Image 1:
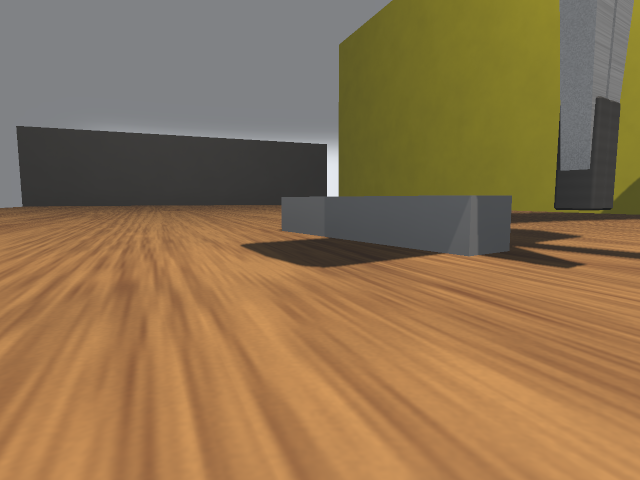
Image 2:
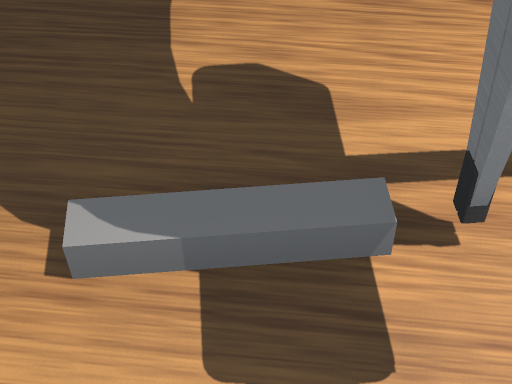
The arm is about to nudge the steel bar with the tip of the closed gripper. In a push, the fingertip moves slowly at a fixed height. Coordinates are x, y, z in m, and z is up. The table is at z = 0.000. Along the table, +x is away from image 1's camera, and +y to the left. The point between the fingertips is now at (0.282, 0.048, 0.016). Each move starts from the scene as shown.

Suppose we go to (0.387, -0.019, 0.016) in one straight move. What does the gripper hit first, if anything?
Nothing

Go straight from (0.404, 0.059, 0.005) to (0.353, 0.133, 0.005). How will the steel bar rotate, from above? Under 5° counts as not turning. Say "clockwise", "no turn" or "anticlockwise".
anticlockwise

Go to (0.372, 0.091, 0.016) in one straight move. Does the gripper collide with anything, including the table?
Yes

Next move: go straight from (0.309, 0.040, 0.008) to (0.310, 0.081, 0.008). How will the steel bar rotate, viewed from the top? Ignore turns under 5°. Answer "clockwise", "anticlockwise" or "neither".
clockwise

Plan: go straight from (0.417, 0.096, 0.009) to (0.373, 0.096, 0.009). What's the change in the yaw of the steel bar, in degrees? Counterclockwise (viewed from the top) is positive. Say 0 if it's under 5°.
10

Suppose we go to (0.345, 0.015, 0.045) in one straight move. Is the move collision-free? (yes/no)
yes
